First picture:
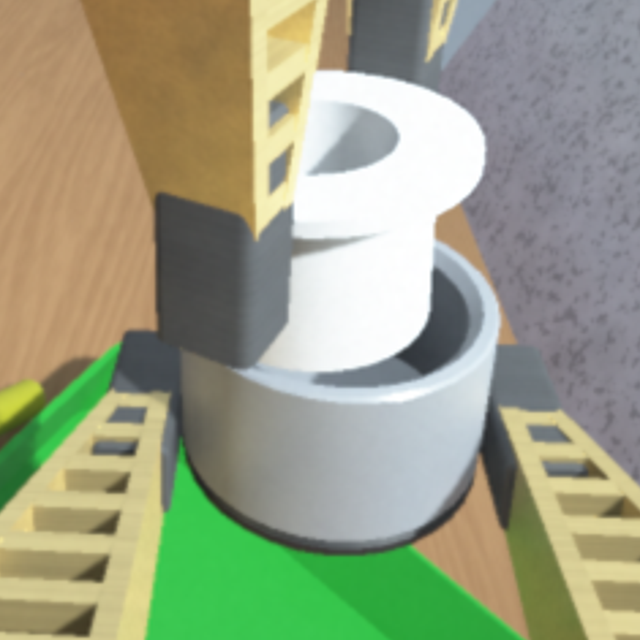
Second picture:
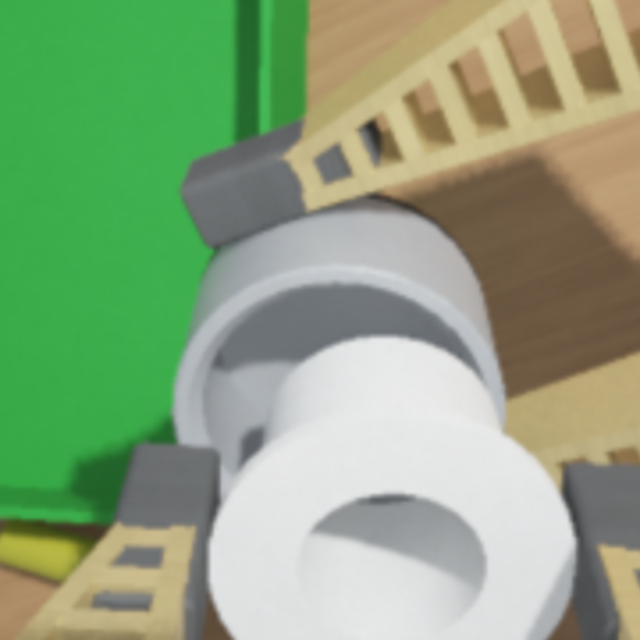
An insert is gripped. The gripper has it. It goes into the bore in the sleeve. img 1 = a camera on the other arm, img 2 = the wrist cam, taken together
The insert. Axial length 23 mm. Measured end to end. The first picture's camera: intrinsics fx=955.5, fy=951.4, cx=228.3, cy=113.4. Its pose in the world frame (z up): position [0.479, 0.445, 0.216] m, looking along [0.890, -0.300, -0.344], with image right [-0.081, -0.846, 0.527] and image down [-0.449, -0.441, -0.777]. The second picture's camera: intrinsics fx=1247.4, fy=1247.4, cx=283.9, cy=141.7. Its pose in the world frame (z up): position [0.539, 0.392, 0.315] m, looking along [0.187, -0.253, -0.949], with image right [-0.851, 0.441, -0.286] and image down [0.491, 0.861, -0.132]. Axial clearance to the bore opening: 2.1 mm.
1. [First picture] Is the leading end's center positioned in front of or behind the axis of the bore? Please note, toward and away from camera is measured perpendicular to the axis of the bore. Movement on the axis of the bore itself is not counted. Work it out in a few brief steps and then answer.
The first picture: leading end at (312, 296), bore at (338, 291)
The second picture: leading end at (380, 438), bore at (338, 416)
Let g be the gap along the axis, d the offset away from the first picture's camera, and s the offset to the right in the first picture
s ≈ -3.2 mm
In the first picture it looks -0.8 mm out along the axis: 0.82 g + 0.57 d + 0.01 s = -0.8
In the second picture it looks 5.3 mm across the axis (right is positive): -0.94 d - 0.33 s = 5.3
Solving: g = 2.2 mm, d = -4.5 mm
So: in front

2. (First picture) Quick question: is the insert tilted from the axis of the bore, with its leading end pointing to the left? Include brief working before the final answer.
Leading end at (312, 296)
20 mm back along its center line: (312, 155)
If it were straight, that would be at (321, 155)
The difference has a component of 8.9 px to the left
At about 8.59 px/mm, that's 8.9 / 8.59 = 1.0 mm
Its tail end leans asin(1.0 / 20) = 3° that way, so its leading end points to the right
So: no
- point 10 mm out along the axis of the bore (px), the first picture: (342, 226)
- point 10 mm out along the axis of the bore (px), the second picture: (337, 464)
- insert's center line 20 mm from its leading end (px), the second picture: (390, 551)
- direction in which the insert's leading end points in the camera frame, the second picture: [0.02, -0.39, 0.92]
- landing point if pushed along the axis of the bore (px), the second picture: (380, 428)
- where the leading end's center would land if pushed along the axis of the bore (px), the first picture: (312, 310)
